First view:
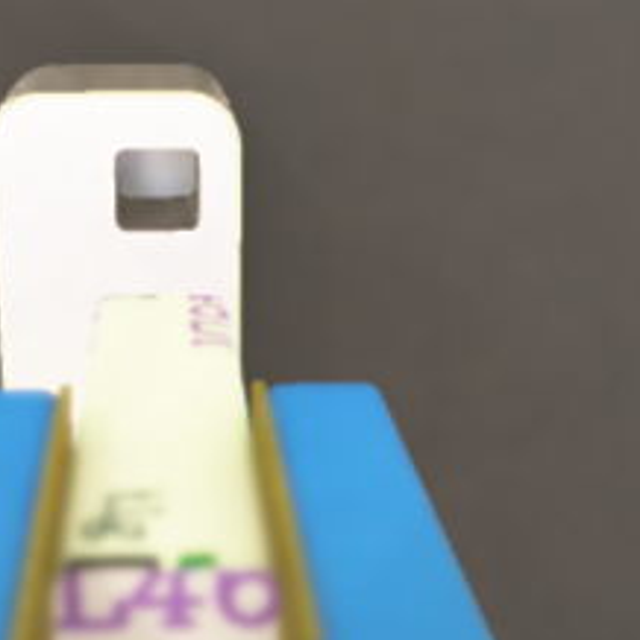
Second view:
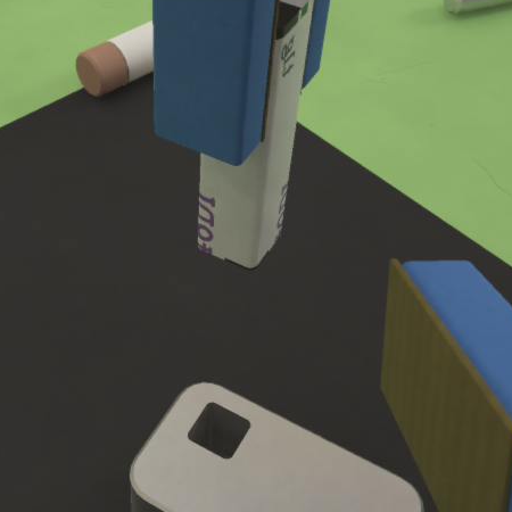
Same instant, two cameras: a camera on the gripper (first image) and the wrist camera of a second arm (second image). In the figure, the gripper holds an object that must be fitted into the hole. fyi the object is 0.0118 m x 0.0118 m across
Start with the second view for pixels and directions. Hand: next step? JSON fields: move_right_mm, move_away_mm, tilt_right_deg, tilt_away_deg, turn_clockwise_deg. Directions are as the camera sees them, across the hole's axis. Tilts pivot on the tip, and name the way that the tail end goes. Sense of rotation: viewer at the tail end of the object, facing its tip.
{"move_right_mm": 0.0, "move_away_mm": 0.1, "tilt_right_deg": 1, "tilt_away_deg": 0, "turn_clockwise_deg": 0}

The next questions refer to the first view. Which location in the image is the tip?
[161, 358]

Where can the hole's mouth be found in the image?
[157, 190]

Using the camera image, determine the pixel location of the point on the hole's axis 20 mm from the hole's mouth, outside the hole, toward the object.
[158, 226]

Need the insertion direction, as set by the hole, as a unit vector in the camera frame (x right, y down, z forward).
[-0.02, -0.34, 0.94]

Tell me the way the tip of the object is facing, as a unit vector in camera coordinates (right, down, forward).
[-0.02, -0.33, 0.94]

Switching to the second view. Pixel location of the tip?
[239, 238]

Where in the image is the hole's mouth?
[219, 430]

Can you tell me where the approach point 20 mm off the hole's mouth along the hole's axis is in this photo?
[224, 383]

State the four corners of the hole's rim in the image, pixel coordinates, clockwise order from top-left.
[209, 400], [253, 422], [229, 461], [184, 437]

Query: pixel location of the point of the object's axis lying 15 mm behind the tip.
[244, 176]

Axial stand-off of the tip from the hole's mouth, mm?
67 mm

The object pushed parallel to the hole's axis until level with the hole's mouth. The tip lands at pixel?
[219, 430]

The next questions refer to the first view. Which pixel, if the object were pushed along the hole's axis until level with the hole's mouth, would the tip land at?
[156, 190]
